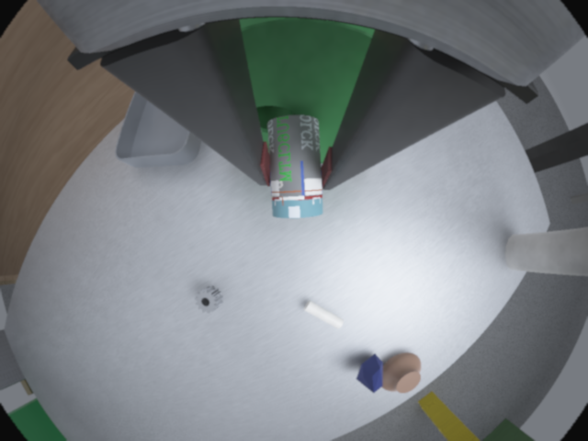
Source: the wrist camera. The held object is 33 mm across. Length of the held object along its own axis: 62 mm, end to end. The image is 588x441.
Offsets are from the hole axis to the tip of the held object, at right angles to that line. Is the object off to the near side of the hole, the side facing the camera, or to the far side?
near
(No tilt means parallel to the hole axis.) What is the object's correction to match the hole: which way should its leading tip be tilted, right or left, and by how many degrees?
Right, 7 degrees
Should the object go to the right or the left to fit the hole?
It should go to the left.
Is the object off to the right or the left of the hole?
It's off to the right.
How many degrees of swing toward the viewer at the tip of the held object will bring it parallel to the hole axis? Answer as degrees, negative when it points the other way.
-13
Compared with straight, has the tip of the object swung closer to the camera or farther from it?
closer
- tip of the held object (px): [293, 122]
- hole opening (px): [271, 120]
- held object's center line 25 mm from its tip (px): [295, 159]
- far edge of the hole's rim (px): [271, 131]
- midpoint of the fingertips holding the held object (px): [295, 178]
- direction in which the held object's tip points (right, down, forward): [-0.05, -0.99, -0.16]
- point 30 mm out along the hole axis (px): [267, 160]
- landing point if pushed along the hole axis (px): [293, 117]
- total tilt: 15 deg
